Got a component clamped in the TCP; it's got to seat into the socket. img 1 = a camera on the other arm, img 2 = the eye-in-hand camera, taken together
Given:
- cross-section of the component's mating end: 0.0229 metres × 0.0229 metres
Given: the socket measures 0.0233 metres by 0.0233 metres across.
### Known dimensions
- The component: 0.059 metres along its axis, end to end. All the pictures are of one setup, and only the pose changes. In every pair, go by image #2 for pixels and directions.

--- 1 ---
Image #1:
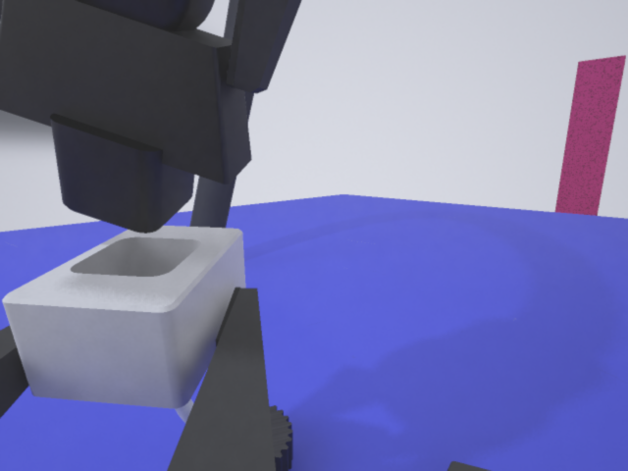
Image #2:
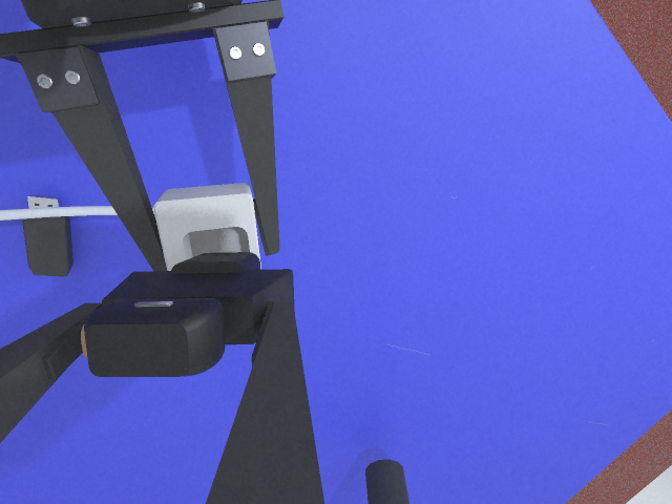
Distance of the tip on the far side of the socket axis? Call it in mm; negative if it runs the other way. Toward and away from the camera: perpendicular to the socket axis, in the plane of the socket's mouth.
4.9
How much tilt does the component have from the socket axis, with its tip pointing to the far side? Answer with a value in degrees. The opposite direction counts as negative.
11
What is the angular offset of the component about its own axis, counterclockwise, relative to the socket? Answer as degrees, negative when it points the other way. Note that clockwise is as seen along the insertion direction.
-2
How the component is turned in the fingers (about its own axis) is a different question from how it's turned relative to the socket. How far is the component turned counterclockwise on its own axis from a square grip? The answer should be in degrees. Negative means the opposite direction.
1

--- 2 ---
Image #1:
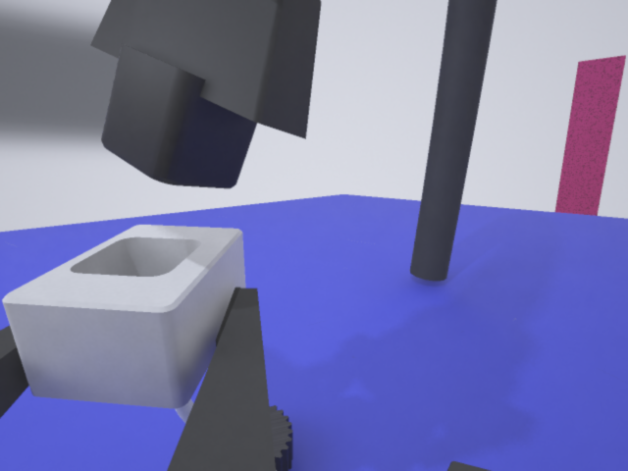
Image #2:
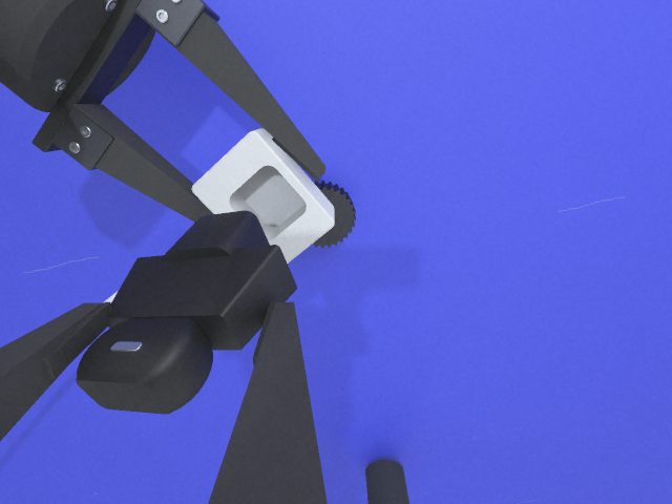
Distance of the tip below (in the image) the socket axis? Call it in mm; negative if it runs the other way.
7.0
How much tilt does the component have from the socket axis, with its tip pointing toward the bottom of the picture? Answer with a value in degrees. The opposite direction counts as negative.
-16
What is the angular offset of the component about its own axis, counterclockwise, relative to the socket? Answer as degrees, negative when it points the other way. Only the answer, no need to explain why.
-26
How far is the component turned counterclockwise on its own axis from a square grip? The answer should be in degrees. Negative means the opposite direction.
16

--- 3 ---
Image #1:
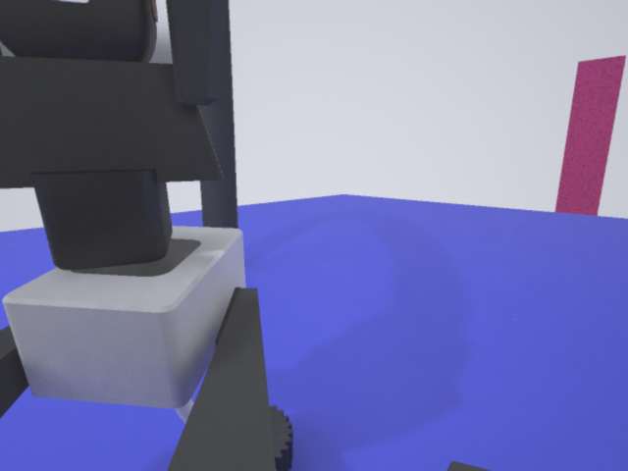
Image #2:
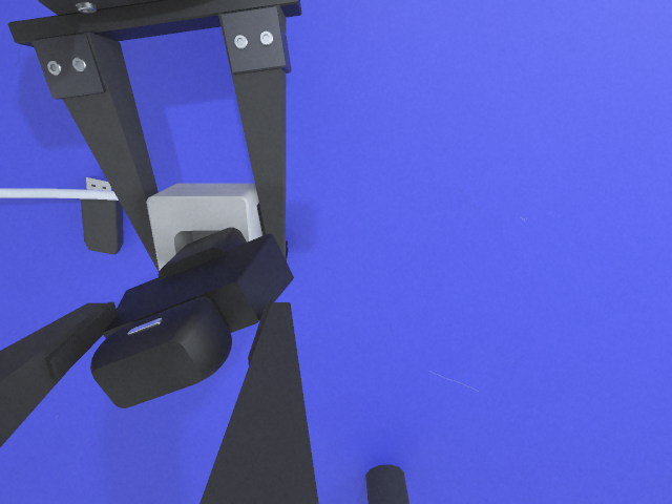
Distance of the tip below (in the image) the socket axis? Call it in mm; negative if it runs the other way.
0.1
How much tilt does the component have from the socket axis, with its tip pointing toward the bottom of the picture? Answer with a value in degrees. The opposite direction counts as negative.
0
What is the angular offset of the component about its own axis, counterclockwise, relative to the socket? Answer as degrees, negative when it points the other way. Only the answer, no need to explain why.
22
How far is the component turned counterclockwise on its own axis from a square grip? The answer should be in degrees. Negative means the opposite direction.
22

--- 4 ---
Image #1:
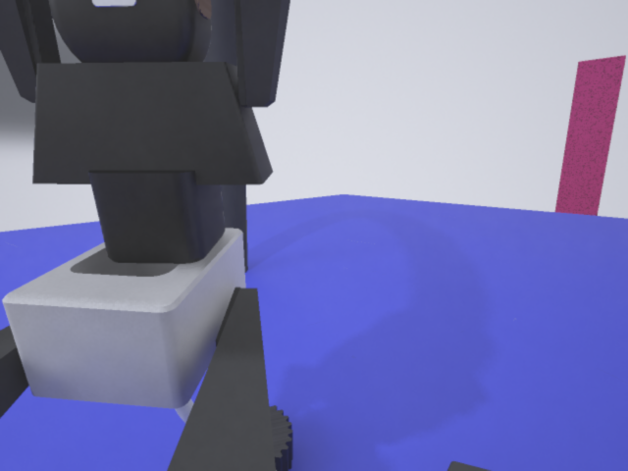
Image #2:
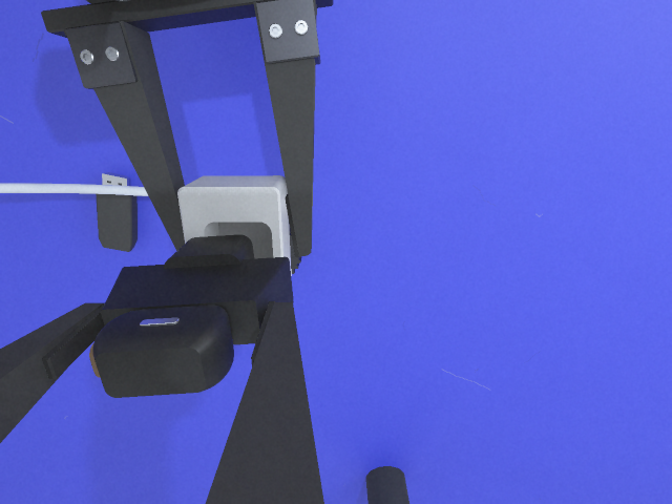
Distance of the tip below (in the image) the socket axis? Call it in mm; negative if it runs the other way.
4.1
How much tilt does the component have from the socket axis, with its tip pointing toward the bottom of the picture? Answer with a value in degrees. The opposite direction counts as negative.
1
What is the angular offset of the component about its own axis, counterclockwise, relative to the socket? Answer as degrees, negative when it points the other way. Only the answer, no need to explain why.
3
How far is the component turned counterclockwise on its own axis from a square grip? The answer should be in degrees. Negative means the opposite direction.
3

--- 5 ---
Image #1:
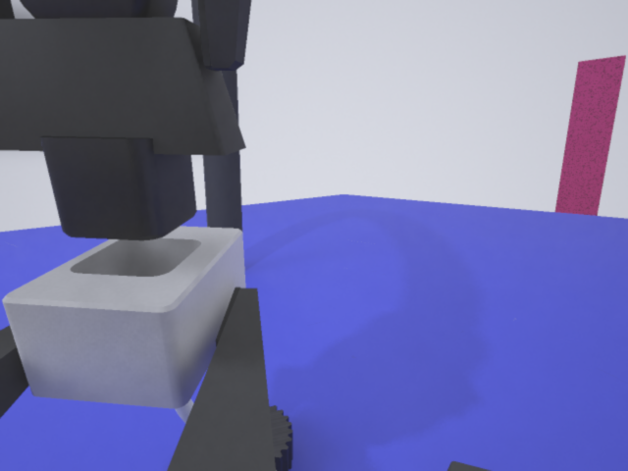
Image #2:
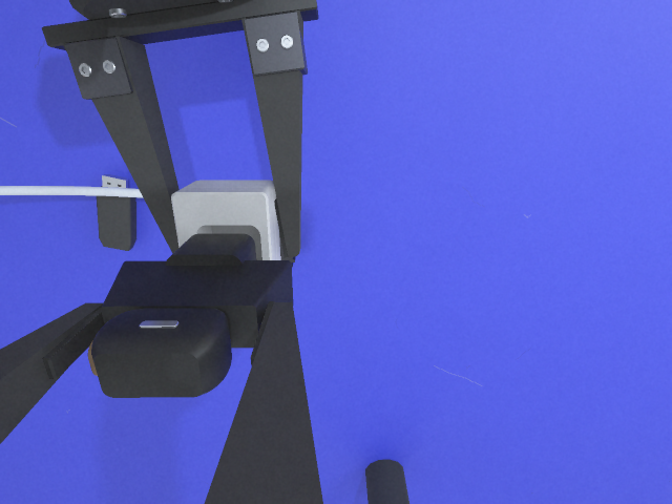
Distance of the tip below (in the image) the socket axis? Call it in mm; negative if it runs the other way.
0.0
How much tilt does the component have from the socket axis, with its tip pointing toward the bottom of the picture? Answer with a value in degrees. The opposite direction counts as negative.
0
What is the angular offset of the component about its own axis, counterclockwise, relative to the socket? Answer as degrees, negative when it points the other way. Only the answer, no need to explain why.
0
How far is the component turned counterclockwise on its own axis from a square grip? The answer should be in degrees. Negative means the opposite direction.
0

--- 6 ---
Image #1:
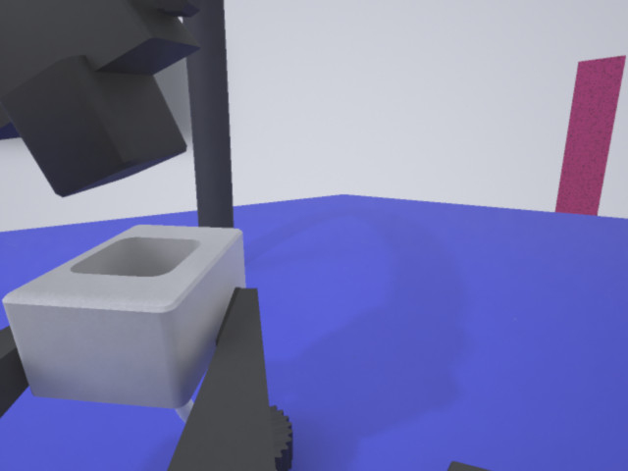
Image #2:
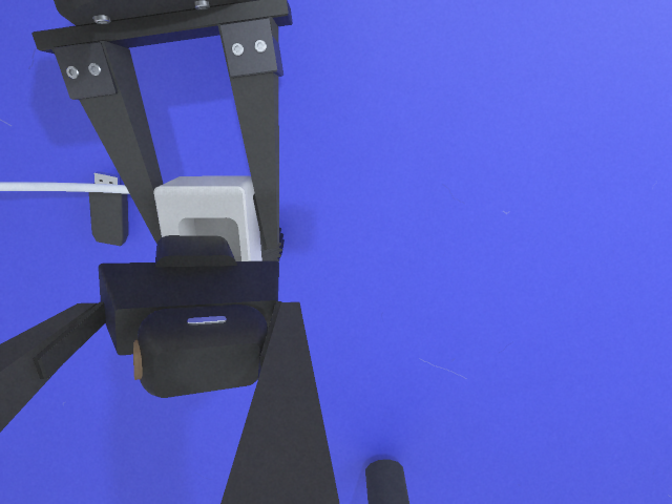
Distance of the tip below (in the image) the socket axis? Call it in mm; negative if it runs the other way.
0.0
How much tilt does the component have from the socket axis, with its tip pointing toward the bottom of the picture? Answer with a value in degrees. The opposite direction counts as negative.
0
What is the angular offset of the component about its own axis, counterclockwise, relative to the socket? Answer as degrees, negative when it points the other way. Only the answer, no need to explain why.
-8
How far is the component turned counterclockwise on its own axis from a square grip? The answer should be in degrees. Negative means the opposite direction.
-8
